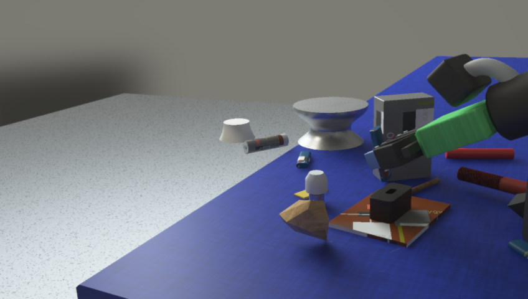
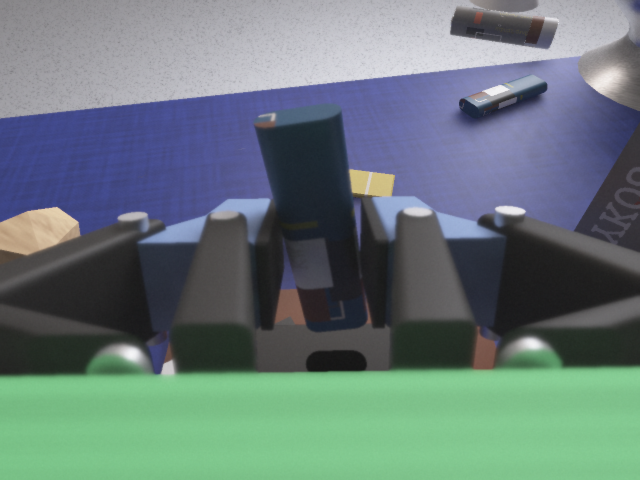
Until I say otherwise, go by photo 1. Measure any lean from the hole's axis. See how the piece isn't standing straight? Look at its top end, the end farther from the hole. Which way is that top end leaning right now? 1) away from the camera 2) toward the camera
2

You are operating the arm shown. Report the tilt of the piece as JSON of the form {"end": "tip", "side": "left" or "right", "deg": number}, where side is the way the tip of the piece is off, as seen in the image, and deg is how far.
{"end": "tip", "side": "right", "deg": 13}

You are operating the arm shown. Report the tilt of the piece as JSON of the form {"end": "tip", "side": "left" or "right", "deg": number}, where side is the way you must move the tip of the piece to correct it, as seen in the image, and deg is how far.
{"end": "tip", "side": "left", "deg": 13}

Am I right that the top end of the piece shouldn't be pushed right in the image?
No

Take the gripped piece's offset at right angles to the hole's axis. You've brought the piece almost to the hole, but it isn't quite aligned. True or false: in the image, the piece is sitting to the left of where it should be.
True

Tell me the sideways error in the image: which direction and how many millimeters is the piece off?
Left, 5 mm

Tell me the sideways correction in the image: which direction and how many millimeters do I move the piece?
Right, 5 mm

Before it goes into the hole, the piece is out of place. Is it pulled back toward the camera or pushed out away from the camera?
Pushed out
